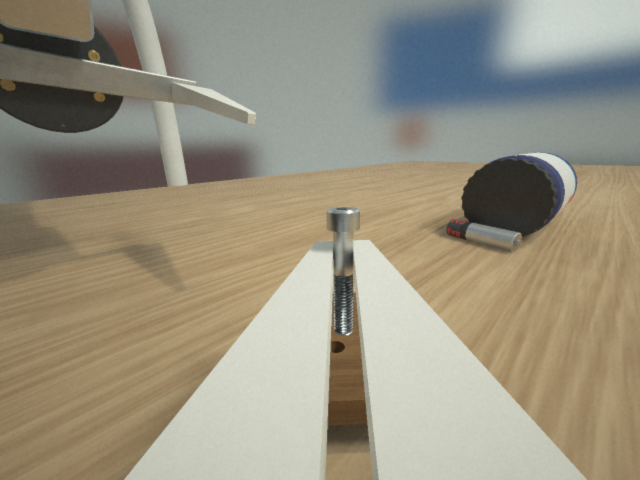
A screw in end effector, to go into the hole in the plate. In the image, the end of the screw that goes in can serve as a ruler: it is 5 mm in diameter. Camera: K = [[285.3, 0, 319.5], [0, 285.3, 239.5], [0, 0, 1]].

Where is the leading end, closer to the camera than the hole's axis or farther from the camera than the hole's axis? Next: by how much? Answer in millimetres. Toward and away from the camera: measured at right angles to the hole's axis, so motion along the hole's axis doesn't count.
closer, 6.1 mm
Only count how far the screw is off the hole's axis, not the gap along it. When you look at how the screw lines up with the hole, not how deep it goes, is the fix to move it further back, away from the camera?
Yes
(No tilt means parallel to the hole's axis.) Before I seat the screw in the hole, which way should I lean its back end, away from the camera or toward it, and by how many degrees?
Toward the camera, by 4 degrees.
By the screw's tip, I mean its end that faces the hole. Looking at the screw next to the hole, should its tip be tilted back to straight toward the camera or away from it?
Its tip should be tilted back away from the camera.
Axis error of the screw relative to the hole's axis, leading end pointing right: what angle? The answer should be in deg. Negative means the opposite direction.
1
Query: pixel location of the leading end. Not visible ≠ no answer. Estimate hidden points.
(343, 330)
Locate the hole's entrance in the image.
(335, 346)
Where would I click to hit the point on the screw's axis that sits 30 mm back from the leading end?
(343, 215)
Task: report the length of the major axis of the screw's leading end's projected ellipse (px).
19 px
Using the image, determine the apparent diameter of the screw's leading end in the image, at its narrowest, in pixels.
10 px
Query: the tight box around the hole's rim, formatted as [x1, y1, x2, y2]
[326, 340, 345, 353]
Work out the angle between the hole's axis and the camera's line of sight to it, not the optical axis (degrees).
51°
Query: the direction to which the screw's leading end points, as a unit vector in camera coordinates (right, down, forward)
[0.02, 0.97, 0.24]
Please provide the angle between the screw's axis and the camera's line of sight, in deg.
58°
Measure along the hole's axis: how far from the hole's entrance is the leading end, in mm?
10.0 mm
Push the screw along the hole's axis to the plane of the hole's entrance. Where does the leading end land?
(343, 362)
